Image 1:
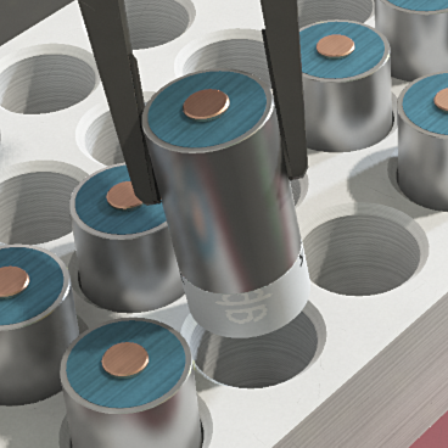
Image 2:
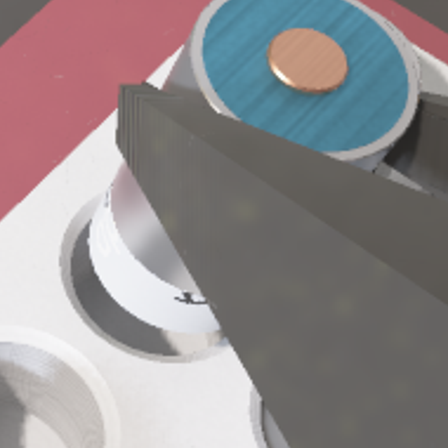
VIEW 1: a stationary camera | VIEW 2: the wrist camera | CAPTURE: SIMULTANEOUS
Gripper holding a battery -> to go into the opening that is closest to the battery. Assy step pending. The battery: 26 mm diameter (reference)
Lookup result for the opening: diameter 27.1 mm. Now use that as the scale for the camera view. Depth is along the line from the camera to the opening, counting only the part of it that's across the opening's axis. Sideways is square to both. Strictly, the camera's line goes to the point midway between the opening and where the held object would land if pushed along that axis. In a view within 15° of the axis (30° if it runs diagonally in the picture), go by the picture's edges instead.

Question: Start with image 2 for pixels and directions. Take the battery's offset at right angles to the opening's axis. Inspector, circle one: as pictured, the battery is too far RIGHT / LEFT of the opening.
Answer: Right
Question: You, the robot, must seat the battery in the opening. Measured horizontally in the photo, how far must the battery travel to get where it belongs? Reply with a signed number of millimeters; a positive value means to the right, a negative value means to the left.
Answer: -1 mm
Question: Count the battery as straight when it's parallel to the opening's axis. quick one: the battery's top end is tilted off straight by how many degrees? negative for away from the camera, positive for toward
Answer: -3°
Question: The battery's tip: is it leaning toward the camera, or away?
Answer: toward
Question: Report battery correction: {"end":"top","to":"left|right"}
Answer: {"end":"top","to":"left"}
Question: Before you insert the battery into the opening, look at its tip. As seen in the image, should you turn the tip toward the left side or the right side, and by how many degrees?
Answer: The right side, 5 degrees
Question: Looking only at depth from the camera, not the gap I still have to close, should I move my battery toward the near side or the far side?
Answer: Toward the far side.
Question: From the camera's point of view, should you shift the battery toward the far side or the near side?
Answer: The far side
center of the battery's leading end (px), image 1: [249, 293]
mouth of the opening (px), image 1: [253, 334]
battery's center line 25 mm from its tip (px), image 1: [228, 204]
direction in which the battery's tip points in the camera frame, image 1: [0.19, 0.81, 0.56]
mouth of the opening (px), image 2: [161, 268]
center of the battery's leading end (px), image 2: [176, 252]
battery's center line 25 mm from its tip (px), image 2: [232, 170]
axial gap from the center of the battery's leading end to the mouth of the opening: 10 mm
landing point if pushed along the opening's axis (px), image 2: [163, 280]
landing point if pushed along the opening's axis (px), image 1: [252, 328]
